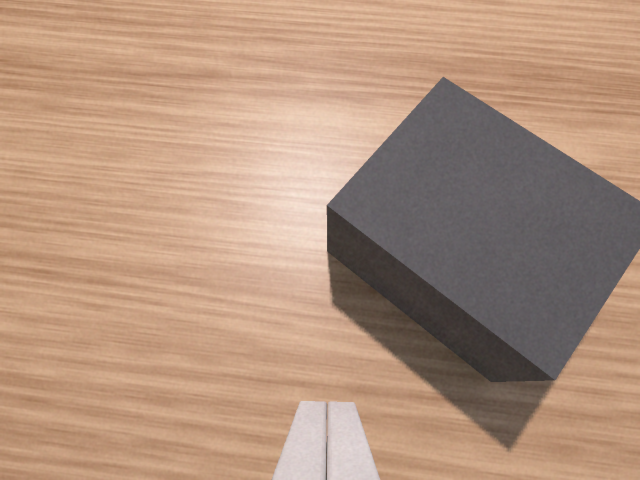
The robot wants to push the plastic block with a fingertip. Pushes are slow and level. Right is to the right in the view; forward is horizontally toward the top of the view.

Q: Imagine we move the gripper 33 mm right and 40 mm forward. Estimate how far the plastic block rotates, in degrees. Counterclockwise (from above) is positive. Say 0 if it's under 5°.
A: 0

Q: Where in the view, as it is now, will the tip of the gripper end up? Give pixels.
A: (436, 272)

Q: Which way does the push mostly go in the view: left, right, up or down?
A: up

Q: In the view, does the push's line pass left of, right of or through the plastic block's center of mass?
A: Through it
